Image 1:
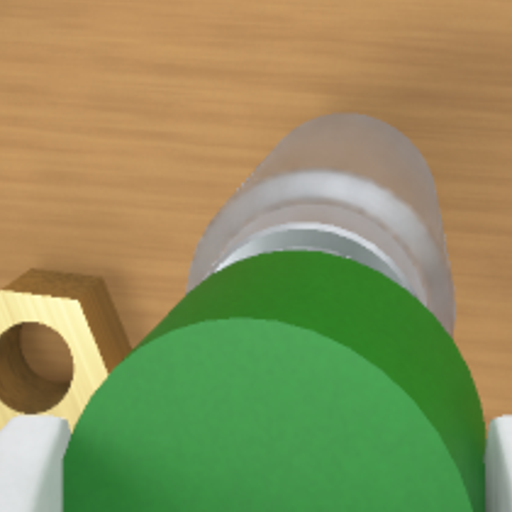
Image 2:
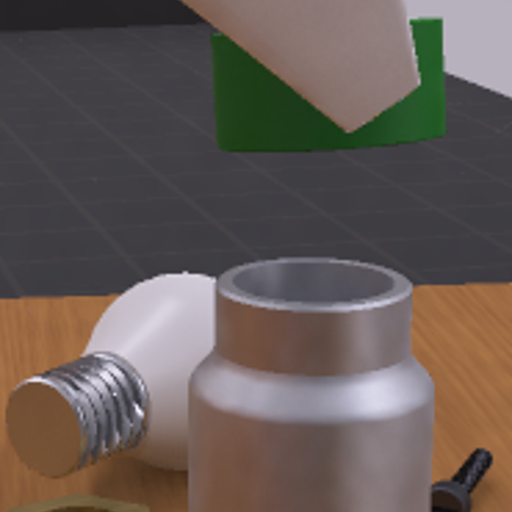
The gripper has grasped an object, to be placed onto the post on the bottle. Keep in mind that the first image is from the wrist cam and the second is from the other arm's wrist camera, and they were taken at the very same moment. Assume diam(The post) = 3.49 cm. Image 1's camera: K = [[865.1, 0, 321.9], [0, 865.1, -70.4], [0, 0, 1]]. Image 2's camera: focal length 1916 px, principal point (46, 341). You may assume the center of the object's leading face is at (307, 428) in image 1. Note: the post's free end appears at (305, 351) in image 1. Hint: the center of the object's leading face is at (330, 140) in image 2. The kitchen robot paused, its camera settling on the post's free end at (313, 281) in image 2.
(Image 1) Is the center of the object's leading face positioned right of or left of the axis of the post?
Right
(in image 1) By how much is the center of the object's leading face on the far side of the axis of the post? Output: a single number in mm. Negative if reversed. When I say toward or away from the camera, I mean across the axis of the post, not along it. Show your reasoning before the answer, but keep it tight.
Image 1: leading end at (307, 428), post at (305, 351)
Image 2: leading end at (330, 140), post at (313, 281)
Let g be the gap along the axis, d the offset away from image 1's camera, and s the offset to the right in image 1
s ≈ 2.5 mm
In image 1 it looks 7.3 mm out along the axis: 0.37 g + 0.93 d - 0.02 s = 7.3
In image 2 it looks 24.2 mm out along the axis: 0.97 g - 0.26 s = 24.2
Solving: g = 25.6 mm, d = -2.3 mm
So: -2.3
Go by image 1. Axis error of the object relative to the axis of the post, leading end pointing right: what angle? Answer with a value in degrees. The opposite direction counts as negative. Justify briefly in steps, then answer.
Leading end at (307, 428)
10 mm back along its center line: (284, 481)
If it were straight, that would be at (296, 477)
The difference has a component of 10.7 px left
At about 10.2 px/mm, that's 10.7 / 10.2 = 1.0 mm
Its back end leans asin(1.0 / 10) = 6° that way, so its leading end points right
So: 6
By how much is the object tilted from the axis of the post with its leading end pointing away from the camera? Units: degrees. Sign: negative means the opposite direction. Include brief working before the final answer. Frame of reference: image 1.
Leading end at (307, 428)
10 mm back along its center line: (284, 481)
If it were straight, that would be at (296, 477)
The difference has a component of 7.6 px away from the camera
At about 10.47 px/mm, that's 7.6 / 10.47 = 0.7 mm
Its back end leans asin(0.7 / 10) = 4° that way, so its leading end points towards the camera
So: -4
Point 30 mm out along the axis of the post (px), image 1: (274, 464)
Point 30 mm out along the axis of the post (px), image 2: (317, 113)
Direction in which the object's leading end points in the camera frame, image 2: [0.07, 0.98, 0.17]
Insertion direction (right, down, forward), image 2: [0.02, 0.96, 0.29]
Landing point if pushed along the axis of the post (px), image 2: (326, 285)
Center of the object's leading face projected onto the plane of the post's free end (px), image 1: (327, 339)
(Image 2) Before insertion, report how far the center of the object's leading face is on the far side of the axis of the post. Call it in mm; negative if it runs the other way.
-2.5
